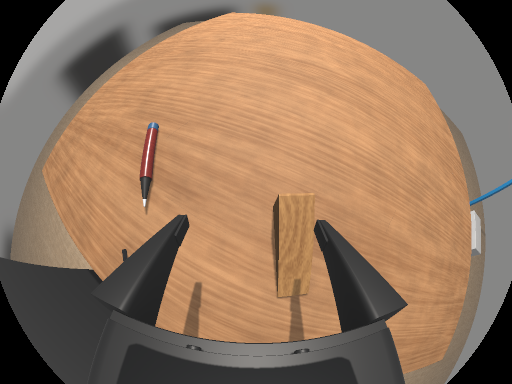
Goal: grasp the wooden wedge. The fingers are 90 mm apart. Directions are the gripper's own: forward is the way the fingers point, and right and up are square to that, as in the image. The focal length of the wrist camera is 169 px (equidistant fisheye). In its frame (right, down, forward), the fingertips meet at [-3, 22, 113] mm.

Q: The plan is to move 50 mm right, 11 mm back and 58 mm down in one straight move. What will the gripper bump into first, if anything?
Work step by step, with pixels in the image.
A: Path of the gripper's tip: [251, 223] to [305, 280]
Height above the table: 64 mm to 27 mm
Nothing is in the way.
Answer: Nothing

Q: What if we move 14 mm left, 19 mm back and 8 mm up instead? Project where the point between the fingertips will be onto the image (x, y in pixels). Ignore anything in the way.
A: [225, 233]

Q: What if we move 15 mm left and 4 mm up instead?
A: [229, 218]

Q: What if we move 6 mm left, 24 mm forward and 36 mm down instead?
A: [244, 236]

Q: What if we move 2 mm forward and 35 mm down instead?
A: [250, 254]

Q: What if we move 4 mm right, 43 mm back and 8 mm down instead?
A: [257, 286]

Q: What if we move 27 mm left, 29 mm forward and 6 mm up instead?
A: [219, 193]
